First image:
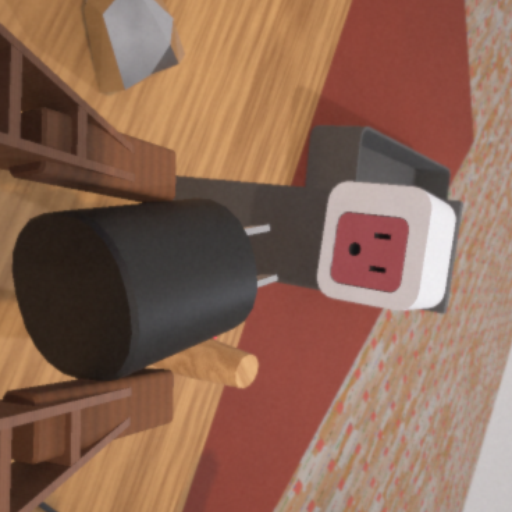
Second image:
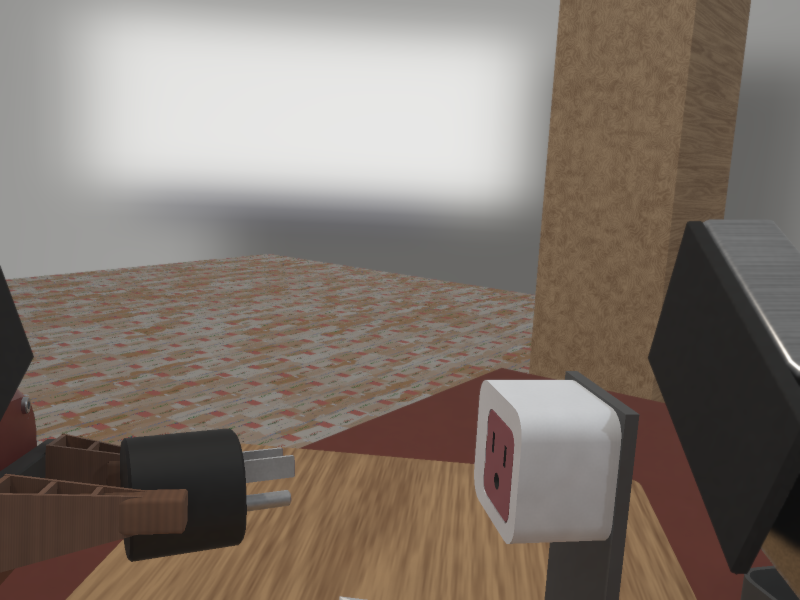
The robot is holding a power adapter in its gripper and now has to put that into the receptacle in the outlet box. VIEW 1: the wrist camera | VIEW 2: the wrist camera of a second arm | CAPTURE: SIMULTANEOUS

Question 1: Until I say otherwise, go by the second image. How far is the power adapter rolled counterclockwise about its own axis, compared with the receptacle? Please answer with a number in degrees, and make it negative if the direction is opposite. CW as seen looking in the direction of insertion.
10
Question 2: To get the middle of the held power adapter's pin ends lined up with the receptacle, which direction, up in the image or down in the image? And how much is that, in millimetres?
Up, 3.1 mm
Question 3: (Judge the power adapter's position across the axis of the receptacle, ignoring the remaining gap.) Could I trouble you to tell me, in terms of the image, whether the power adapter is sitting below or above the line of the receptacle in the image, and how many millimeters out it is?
Below, 3.1 mm
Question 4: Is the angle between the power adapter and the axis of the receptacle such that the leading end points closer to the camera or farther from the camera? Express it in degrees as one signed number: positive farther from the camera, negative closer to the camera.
13
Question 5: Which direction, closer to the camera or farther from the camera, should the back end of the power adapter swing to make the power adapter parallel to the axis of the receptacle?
Farther
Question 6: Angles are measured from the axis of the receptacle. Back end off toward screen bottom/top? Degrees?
Toward screen bottom, 6°
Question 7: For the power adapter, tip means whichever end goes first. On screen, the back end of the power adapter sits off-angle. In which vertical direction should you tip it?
Up
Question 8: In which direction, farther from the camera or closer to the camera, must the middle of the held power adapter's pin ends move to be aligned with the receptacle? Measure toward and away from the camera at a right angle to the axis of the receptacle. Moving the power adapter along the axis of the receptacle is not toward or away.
Farther
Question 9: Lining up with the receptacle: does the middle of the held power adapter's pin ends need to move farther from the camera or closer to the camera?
Farther
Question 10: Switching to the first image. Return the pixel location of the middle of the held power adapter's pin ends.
[249, 253]
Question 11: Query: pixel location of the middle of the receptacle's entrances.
[368, 251]
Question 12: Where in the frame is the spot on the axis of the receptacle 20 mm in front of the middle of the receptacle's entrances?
[343, 246]
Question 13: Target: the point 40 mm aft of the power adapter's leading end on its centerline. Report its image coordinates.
[106, 290]
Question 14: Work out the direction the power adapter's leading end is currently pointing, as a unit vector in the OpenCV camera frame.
[0.44, -0.19, 0.88]
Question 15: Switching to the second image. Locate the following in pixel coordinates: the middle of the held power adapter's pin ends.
[289, 478]
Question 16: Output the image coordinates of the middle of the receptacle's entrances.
[497, 464]
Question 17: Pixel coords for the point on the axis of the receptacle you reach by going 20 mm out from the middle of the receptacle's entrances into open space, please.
[438, 465]
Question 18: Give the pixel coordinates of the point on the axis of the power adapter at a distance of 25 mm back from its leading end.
[205, 488]
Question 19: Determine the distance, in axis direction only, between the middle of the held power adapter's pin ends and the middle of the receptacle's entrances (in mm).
68.0 mm
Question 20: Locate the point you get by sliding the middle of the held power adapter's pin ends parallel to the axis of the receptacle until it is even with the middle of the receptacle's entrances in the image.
[503, 473]
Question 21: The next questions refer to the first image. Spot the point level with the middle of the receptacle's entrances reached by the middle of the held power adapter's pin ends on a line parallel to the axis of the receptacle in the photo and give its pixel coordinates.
[363, 266]
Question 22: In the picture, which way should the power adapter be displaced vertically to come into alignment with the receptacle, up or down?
Up
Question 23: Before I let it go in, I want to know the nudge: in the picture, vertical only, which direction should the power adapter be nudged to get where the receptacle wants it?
Up
